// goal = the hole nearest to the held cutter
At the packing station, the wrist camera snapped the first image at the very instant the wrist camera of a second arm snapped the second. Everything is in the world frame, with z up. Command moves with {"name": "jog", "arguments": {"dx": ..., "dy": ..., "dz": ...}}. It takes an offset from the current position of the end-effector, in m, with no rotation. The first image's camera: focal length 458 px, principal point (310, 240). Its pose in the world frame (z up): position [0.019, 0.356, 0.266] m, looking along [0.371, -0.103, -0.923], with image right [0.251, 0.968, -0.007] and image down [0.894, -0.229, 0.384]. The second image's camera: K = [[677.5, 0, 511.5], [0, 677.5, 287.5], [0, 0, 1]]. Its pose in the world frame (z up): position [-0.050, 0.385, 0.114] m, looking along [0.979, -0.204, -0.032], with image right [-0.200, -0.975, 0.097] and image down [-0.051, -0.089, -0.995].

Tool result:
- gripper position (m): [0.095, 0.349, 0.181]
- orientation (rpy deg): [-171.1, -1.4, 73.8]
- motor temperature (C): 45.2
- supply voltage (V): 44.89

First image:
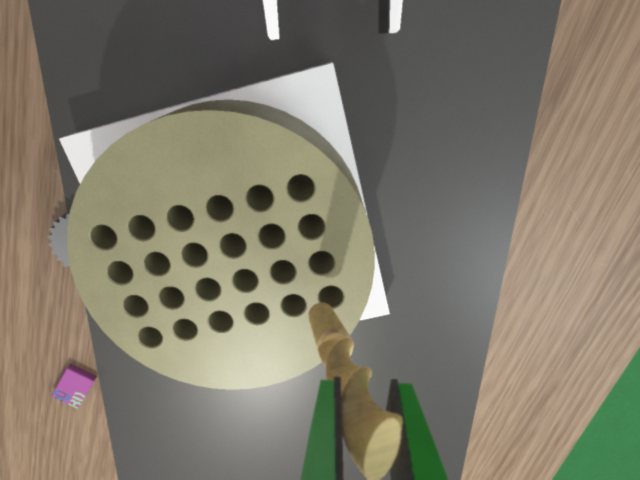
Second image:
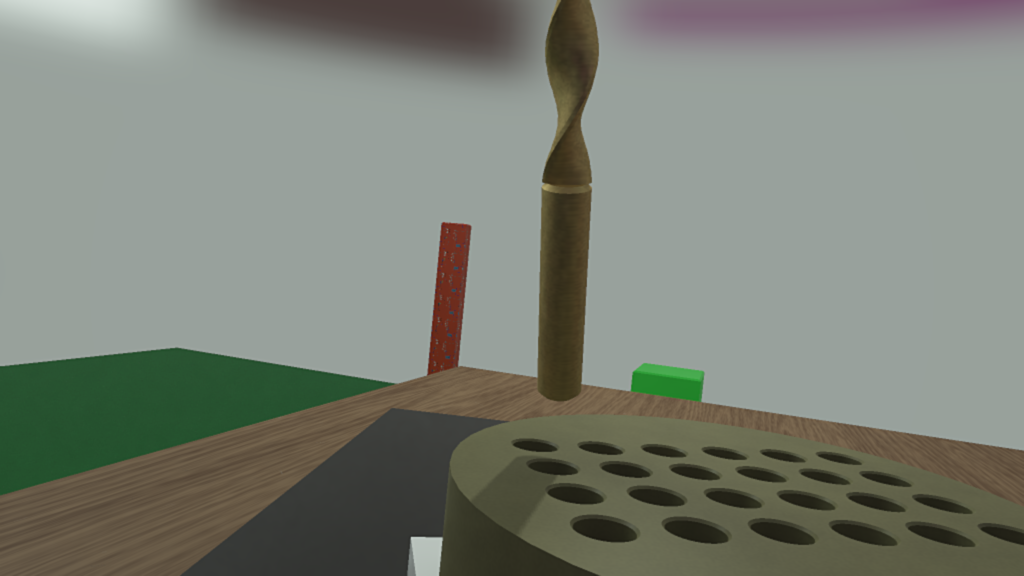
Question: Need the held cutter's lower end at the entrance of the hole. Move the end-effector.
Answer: {"name": "jog", "arguments": {"dx": 0.000, "dy": 0.005, "dz": -0.015}}
